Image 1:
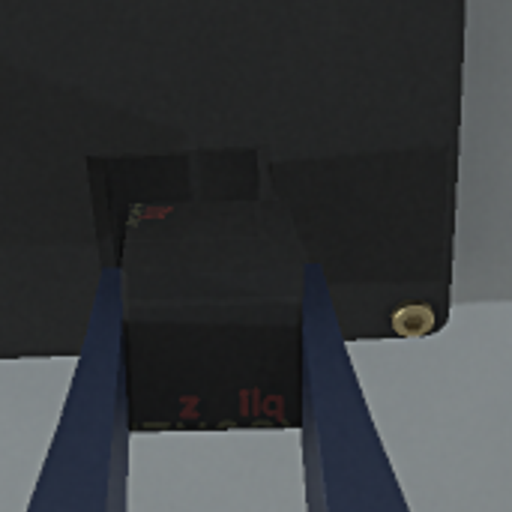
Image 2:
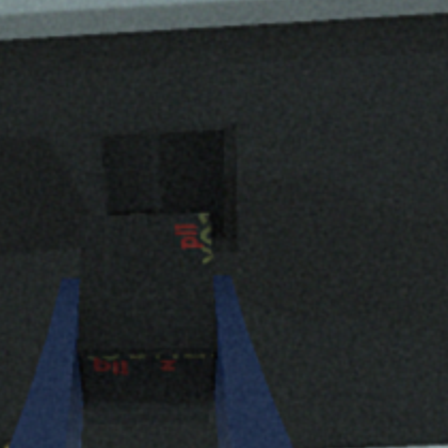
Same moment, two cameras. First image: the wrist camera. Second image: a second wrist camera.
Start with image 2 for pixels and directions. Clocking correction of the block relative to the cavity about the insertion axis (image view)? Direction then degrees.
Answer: CCW 2 deg

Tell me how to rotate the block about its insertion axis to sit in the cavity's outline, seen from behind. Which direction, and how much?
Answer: Counterclockwise, 2 degrees

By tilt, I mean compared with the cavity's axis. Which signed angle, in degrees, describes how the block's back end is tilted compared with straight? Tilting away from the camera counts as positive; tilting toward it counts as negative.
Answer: +19°

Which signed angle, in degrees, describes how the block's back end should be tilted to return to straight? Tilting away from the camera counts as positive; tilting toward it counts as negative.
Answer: -19°

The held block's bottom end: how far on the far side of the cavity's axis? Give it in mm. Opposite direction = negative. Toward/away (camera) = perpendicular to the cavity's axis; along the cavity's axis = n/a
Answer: 2.8

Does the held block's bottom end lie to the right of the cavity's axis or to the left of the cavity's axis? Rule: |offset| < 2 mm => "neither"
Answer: left

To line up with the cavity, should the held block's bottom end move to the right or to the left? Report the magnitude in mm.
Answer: right, 3.2 mm

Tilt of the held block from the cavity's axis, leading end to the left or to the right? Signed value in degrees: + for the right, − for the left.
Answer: 1
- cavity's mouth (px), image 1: (185, 225)
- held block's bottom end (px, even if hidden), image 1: (211, 274)
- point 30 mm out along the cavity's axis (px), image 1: (184, 384)
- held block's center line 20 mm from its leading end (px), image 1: (213, 335)
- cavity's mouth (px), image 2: (165, 193)
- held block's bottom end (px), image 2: (146, 252)
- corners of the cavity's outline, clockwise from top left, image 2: (99, 141), (224, 134), (227, 242), (109, 249)
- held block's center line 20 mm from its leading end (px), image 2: (147, 362)
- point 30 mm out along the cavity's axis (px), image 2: (170, 293)
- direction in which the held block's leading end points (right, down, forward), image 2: [-0.01, -0.78, 0.63]
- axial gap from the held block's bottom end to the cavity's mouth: 13.9 mm
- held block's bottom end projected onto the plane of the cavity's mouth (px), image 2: (145, 209)
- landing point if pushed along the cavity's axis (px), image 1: (209, 206)

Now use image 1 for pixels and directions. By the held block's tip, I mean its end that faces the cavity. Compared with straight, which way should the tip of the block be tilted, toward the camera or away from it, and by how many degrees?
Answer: Toward the camera, 19°

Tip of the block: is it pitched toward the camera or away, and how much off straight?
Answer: Away, 19°
